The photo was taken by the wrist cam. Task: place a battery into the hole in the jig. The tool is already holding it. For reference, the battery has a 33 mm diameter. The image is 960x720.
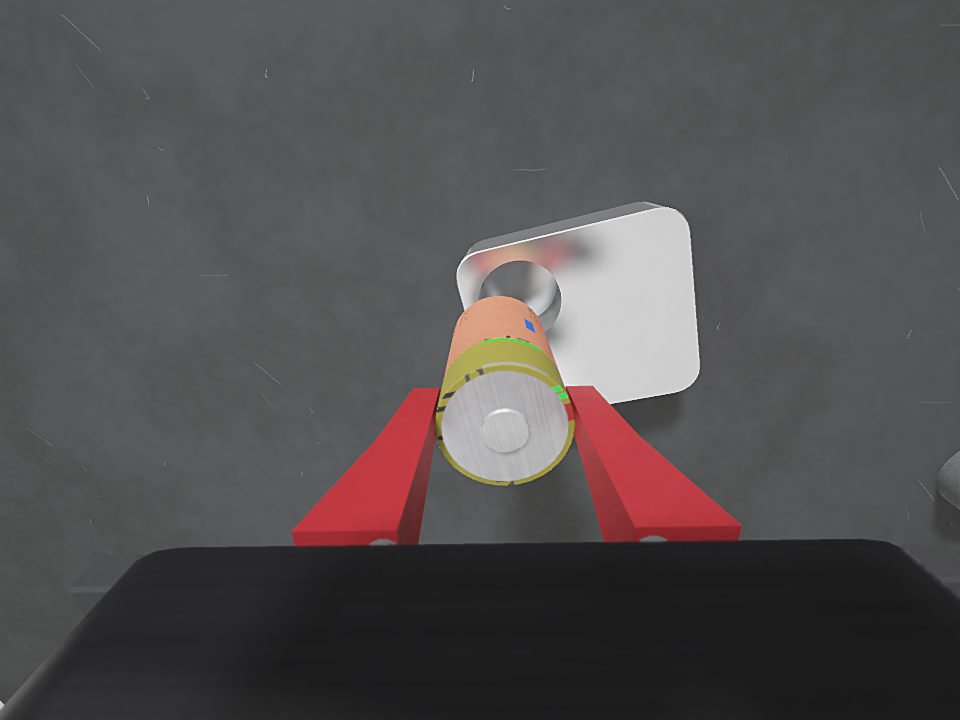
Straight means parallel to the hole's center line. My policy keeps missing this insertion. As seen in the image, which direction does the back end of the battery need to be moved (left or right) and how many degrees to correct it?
Left, 4 degrees

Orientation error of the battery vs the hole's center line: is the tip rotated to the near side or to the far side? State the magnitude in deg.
1° to the far side

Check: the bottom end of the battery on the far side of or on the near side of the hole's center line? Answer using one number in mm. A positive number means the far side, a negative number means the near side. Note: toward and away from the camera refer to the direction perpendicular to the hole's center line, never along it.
7

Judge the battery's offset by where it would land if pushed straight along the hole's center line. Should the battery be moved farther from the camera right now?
No

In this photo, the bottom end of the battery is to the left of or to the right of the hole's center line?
left

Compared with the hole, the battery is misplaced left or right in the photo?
Left

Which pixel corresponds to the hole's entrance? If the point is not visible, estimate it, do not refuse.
x=519, y=301

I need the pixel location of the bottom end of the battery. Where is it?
x=498, y=339

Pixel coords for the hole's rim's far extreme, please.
x=516, y=340

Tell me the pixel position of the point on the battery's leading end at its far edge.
x=495, y=380

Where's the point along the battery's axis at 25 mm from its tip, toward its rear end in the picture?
x=500, y=367

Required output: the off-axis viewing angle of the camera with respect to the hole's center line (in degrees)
16

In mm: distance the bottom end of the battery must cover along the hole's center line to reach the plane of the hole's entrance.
26 mm

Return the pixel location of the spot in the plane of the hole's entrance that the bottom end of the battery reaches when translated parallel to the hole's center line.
x=501, y=317
